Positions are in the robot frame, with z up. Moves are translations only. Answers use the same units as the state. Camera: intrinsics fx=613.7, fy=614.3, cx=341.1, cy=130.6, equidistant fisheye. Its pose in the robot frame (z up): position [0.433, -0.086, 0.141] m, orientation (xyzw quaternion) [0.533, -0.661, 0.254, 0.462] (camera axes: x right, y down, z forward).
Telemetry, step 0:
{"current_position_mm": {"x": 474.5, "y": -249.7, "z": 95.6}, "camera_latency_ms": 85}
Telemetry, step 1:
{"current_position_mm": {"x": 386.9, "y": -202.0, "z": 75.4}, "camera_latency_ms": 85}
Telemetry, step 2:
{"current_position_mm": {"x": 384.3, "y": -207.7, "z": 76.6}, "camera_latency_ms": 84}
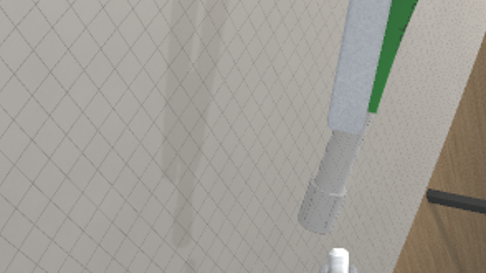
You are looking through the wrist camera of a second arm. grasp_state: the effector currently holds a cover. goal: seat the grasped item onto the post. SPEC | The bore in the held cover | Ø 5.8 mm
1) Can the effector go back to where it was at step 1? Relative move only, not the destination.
{"x": 2.6, "y": 5.7, "z": -1.2}

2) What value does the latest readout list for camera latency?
84 ms
